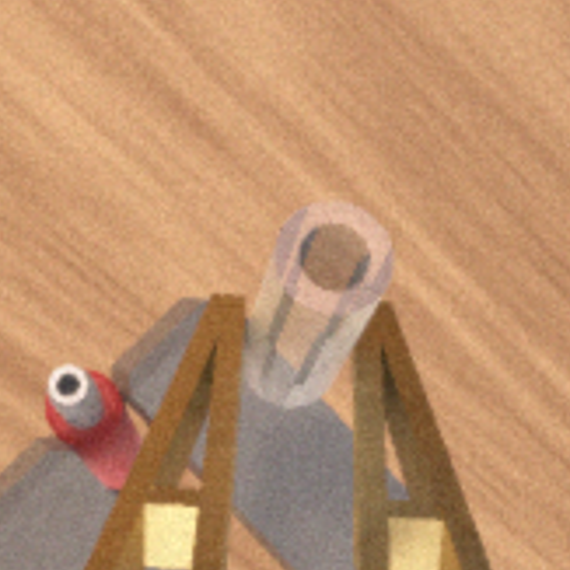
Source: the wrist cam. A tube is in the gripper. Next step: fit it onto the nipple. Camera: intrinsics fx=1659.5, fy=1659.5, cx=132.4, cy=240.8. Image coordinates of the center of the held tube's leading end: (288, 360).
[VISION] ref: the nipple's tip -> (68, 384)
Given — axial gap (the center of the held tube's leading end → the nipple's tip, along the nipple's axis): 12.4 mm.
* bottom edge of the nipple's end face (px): (67, 403)
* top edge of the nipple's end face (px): (68, 365)
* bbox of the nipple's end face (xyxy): [49, 365, 87, 403]
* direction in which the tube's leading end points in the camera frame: [-0.03, 0.33, 0.94]
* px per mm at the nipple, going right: 11.5
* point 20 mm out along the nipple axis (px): (42, 346)
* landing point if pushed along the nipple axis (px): (284, 382)
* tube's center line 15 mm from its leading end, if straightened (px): (295, 326)
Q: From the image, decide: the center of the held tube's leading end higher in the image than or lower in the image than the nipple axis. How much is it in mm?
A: 0.0 mm
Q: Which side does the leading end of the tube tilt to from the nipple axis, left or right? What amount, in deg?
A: 5 degrees left
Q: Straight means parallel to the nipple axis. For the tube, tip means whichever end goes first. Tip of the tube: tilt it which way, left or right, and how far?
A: 5° to the right
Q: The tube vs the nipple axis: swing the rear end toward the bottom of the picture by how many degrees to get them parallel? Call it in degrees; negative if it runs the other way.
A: 6
